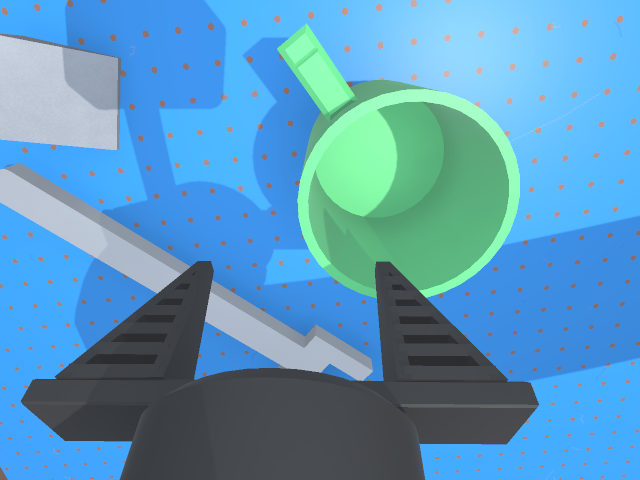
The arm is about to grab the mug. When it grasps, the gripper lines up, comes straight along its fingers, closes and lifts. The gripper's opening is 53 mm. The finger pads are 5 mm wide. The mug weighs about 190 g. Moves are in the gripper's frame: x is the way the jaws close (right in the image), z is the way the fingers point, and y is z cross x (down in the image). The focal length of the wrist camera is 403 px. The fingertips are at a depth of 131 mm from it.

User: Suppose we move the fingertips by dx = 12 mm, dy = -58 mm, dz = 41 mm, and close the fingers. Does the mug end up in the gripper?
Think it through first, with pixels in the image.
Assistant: Open fingertips: (244, 35) and (420, 34)
Their height above the table: 74 mm
Way in: clear.
Between the pads: nothing. They close 4 mm short of it.
Answer: No
